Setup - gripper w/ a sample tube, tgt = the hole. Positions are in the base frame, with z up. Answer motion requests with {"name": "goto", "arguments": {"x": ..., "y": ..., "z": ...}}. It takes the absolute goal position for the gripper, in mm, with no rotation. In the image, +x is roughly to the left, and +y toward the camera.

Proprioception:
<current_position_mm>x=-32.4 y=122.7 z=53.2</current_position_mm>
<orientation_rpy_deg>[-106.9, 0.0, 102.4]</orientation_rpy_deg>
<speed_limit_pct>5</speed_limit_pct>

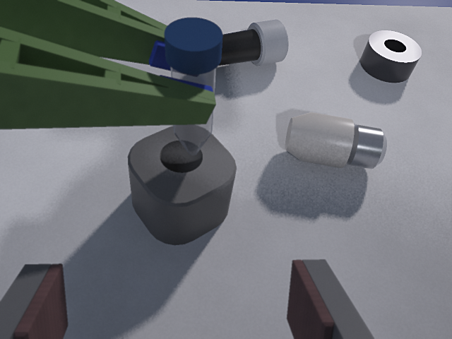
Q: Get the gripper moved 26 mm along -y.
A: {"name": "goto", "arguments": {"x": -32.4, "y": 96.7, "z": 53.2}}
